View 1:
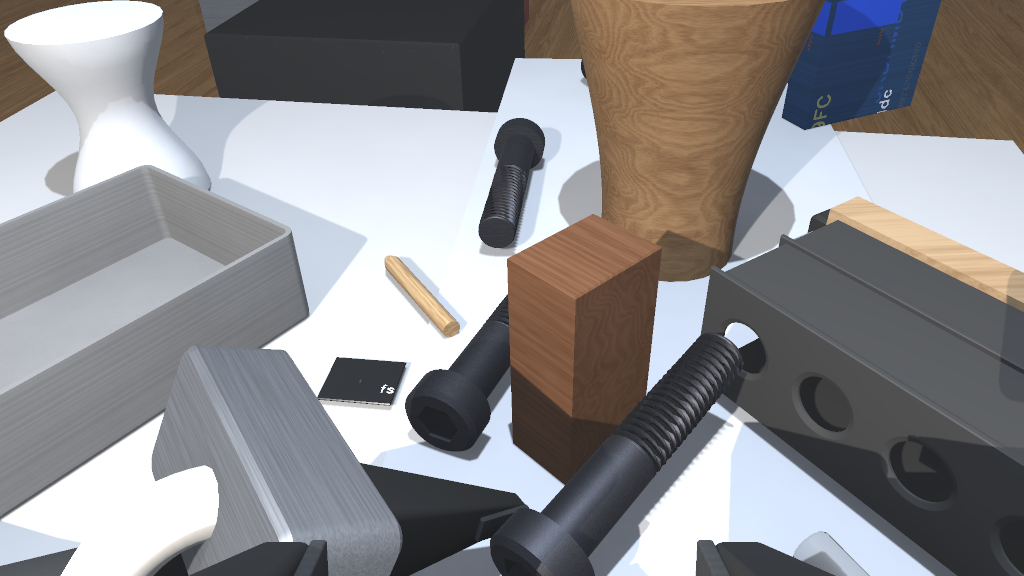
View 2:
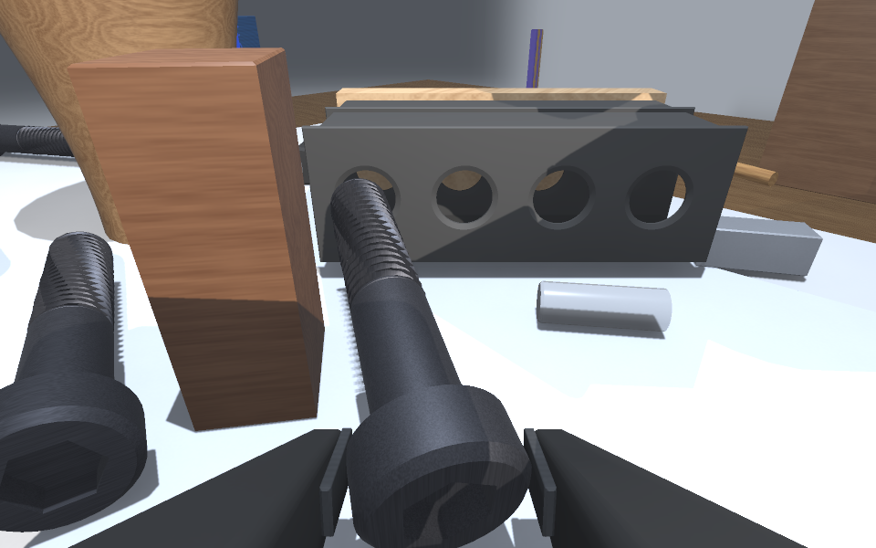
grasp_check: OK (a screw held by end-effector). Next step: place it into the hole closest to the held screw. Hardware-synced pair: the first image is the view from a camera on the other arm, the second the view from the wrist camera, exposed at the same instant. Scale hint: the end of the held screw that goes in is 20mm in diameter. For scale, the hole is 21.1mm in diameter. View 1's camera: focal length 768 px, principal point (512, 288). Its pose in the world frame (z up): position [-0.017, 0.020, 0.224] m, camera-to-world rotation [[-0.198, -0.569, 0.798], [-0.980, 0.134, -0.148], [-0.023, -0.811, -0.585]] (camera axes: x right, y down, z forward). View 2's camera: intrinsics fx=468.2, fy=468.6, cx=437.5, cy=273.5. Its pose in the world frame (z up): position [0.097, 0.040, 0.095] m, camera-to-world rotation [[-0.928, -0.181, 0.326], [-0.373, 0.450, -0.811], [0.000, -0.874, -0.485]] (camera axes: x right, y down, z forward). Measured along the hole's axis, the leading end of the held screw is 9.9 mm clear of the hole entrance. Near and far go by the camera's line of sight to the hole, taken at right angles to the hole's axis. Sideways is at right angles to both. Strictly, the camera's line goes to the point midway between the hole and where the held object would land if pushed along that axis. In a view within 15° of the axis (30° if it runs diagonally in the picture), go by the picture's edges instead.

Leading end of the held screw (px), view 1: (720, 352)
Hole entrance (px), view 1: (742, 349)
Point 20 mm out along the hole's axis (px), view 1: (703, 370)
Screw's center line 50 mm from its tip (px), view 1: (645, 440)
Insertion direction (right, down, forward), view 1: [0.84, -0.34, 0.43]
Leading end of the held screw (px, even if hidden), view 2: (358, 203)
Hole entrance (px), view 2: (367, 198)
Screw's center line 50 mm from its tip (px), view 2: (382, 286)
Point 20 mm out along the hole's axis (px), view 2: (359, 219)
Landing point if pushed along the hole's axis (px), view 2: (362, 193)
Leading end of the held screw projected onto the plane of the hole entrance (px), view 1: (739, 343)
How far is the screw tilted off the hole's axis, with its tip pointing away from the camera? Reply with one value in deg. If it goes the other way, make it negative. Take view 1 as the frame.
4
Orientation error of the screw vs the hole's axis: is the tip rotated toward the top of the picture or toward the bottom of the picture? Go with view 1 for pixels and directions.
Up
